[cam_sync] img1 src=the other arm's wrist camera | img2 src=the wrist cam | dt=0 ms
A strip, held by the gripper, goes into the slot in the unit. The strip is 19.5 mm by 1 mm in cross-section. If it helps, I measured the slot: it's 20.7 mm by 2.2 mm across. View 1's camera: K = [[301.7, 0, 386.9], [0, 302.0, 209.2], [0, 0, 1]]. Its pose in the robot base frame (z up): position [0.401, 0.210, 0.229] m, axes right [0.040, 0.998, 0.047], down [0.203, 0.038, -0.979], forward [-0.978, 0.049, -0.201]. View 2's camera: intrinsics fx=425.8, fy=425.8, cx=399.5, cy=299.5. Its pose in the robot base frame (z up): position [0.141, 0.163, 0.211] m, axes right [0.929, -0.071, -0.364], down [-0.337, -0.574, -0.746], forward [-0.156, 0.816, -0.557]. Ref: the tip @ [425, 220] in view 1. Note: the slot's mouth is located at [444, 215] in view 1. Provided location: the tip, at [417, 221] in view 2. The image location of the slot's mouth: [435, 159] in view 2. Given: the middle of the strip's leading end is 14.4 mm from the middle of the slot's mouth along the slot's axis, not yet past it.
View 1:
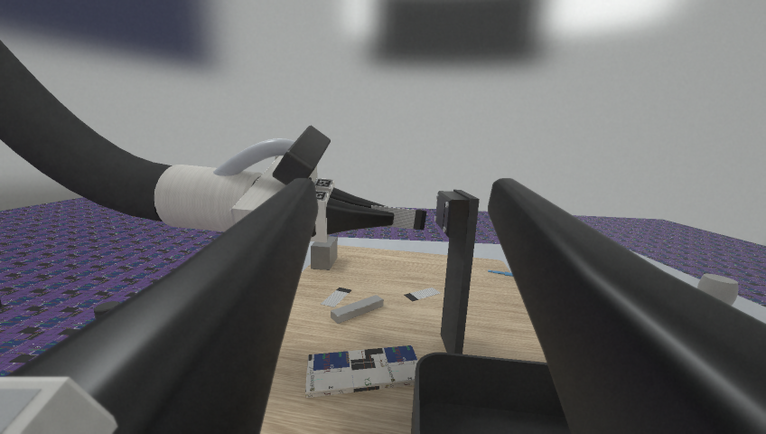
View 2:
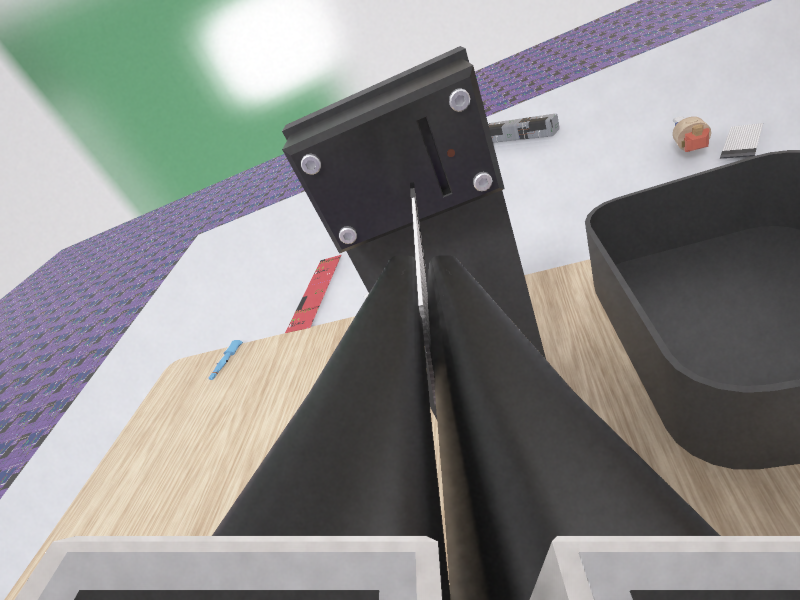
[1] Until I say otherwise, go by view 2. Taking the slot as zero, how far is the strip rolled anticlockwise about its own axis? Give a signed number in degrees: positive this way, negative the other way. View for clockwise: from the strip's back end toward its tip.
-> -13
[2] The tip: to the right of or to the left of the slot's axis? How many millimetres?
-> Left, 9.2 mm
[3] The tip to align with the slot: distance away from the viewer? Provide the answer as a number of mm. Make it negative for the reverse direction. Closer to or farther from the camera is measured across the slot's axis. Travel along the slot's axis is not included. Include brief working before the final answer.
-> View 2: tip at [417, 221], slot at [435, 159]
View 1: tip at [425, 220], slot at [444, 215]
Let g be the gap along the axis, d the offset away from view 2's camera, and s the offset to the right in view 2
s ≈ -9.2 mm
In view 2 it looks 11.1 mm out along the axis: 0.32 g + 0.94 d + 0.12 s = 11.1
In view 1 it looks 16.5 mm out along the axis: 0.97 g + 0.06 d - 0.23 s = 16.5
Solving: g = 14.3 mm, d = 8.1 mm
Answer: -8.1
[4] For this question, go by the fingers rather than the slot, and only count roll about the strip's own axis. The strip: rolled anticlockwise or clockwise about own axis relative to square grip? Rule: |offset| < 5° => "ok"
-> Anticlockwise
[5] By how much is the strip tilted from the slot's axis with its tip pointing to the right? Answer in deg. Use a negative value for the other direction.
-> 3
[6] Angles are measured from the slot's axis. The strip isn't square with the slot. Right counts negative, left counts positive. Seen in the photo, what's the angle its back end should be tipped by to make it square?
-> -3°
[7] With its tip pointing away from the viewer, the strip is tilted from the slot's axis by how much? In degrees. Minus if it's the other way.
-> 3
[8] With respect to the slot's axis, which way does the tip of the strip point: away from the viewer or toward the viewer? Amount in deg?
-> Away, 3°
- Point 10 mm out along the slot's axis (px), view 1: [432, 214]
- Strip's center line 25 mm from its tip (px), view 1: [398, 217]
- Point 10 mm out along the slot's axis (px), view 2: [441, 171]
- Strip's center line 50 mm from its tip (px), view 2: [429, 358]
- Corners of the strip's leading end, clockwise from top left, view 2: [409, 182], [414, 182], [424, 256], [420, 256]
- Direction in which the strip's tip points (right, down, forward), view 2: [0.00, -0.55, 0.83]
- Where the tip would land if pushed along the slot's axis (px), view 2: [412, 198]
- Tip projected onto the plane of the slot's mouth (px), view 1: [441, 221]
